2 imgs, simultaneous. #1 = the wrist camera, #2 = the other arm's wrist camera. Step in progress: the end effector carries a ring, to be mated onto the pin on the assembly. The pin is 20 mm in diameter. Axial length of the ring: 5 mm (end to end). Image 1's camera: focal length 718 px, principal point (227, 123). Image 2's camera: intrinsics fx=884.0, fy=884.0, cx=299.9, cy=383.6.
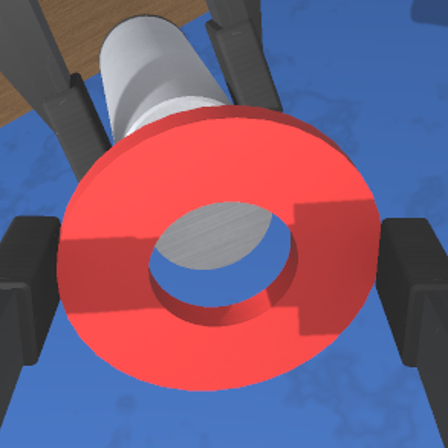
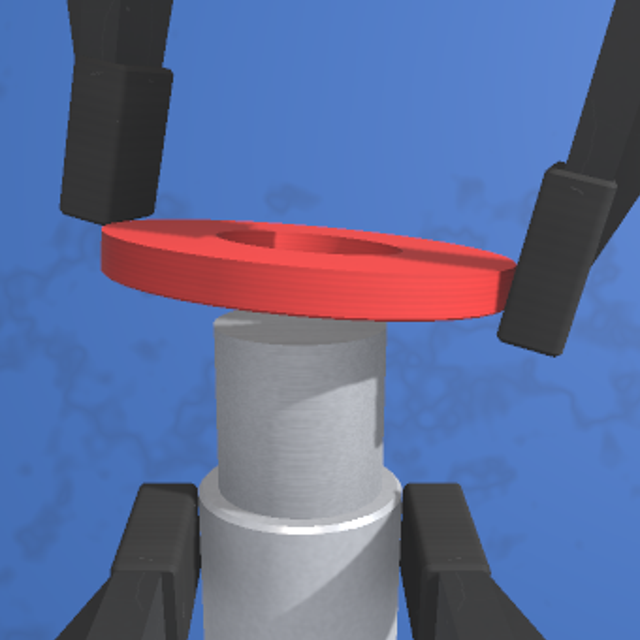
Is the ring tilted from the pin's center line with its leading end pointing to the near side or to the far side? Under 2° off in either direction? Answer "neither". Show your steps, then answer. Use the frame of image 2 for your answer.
Leading end at (306, 281)
10 mm back along its center line: (313, 195)
If it were straight, that would be at (306, 195)
The difference has a component of 0.5 px to the far side
At about 0.91 px/mm, that's 0.5 / 0.91 = 0.5 mm
Its tail end leans asin(0.5 / 10) = 3° that way, so its leading end points to the near side
=> near side
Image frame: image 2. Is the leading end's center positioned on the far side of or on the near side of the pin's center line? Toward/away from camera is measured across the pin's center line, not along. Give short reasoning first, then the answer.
Image 2: leading end at (306, 281), pin at (300, 322)
Image 1: leading end at (219, 248), pin at (210, 213)
Let g be the gap along the axis, d the offset away from image 2's camera, and s the offset to the right in image 2
s ≈ 0.7 mm
In image 2 it looks 4.8 mm out along the axis: 0.97 g + 0.24 d = 4.8
In image 1 it looks 5.4 mm out along the axis: 0.49 g + 0.87 d - 0.02 s = 5.4
Solving: g = 4.0 mm, d = 4.0 mm
=> far side
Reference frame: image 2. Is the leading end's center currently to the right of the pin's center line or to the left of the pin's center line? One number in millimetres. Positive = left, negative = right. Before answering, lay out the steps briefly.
Leading end at (306, 281), pin at (300, 322)
Gap along the axis ≈ 4.0 mm
Pushed straight on, it lands at (306, 314)
Its miss has a component of 5.7 px right
Scale that way ≈ 8.49 px/mm
Offset = 5.7 / 8.49 = 0.7 mm
=> -0.7
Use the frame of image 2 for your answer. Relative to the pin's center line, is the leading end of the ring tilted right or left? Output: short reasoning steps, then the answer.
Leading end at (306, 281)
10 mm back along its center line: (313, 195)
If it were straight, that would be at (306, 195)
The difference has a component of 7.2 px right
At about 8.67 px/mm, that's 7.2 / 8.67 = 0.8 mm
Its tail end leans asin(0.8 / 10) = 5° that way, so its leading end points left
=> left
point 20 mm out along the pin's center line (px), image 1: (240, 283)
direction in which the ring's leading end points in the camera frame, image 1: [-0.15, -0.41, 0.90]
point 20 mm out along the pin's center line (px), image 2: (300, 143)
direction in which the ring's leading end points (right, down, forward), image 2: [-0.08, 0.96, 0.25]
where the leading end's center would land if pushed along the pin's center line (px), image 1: (214, 236)
